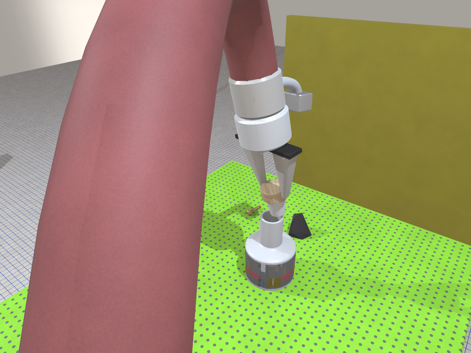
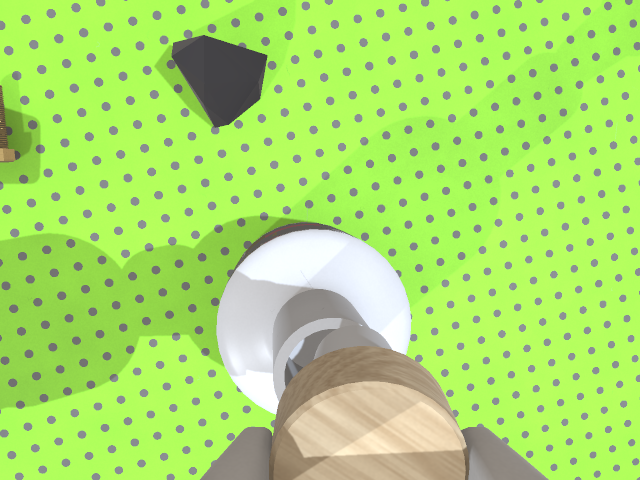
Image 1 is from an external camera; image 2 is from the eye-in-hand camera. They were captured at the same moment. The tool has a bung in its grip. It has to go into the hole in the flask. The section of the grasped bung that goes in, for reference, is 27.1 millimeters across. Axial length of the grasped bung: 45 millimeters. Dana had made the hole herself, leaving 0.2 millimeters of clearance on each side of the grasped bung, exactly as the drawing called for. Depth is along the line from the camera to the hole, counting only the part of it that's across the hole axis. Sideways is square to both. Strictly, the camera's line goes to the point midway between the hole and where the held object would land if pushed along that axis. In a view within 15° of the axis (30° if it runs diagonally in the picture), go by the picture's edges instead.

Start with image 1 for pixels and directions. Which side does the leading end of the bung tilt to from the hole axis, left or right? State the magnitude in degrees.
10 degrees right

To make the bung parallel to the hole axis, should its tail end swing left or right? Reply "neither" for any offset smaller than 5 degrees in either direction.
Right

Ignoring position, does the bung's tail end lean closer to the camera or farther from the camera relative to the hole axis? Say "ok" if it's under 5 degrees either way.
ok

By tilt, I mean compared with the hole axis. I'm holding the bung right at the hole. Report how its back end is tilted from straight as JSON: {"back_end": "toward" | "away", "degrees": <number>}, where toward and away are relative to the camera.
{"back_end": "toward", "degrees": 2}
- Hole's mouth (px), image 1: x=271, y=216
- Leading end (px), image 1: x=277, y=212
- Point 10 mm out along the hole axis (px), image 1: x=272, y=210
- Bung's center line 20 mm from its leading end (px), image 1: x=275, y=200
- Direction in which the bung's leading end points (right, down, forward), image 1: [0.19, 0.83, 0.52]
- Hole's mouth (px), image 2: x=332, y=375
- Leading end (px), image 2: x=353, y=361
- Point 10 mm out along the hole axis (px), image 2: x=336, y=388
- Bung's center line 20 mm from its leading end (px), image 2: x=359, y=401
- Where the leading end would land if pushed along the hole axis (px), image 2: x=349, y=353
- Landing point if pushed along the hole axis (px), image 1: x=277, y=216

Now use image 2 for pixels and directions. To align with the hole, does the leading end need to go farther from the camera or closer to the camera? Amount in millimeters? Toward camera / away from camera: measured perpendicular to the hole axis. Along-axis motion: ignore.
4.1 mm farther

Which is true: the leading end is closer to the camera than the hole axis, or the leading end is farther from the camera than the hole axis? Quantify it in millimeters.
4.1 mm closer
